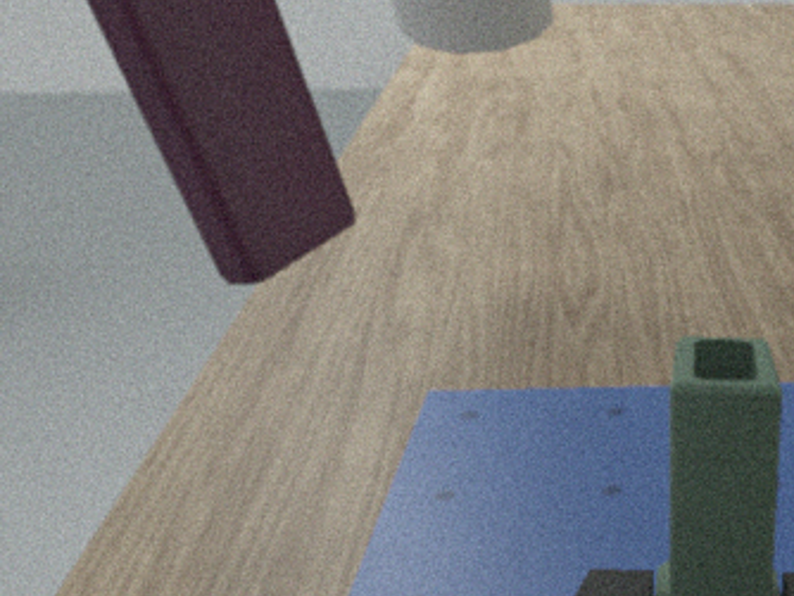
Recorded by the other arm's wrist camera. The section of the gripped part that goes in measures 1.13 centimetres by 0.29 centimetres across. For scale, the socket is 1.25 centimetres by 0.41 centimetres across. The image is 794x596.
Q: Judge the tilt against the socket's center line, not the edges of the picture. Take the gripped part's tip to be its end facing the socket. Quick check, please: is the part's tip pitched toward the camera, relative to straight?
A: No
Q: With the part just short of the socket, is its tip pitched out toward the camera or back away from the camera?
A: Back away from the camera
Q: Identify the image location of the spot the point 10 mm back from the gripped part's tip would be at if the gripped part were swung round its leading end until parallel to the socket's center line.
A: (268, 78)
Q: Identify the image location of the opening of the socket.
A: (724, 358)
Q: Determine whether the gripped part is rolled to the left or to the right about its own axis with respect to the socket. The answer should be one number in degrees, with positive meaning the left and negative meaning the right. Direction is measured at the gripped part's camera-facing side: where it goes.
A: 18.1
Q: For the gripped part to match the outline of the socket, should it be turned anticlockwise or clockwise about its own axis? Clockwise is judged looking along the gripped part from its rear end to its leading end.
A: Anticlockwise
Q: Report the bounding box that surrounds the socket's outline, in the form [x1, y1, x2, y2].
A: [692, 338, 760, 382]
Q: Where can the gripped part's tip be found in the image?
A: (295, 250)
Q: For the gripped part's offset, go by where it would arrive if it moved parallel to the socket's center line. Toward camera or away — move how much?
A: 8.1 mm toward the camera.
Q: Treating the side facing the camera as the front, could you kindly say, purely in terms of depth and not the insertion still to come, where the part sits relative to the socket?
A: Behind it
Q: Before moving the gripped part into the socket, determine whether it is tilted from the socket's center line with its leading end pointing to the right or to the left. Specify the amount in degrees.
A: Right, 11.7°
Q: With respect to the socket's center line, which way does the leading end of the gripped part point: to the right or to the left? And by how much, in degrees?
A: Right, 11.7°
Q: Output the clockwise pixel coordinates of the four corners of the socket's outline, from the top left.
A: (694, 338), (751, 340), (760, 382), (692, 380)
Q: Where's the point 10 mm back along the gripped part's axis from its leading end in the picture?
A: (223, 82)
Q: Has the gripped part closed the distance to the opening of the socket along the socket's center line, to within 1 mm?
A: No
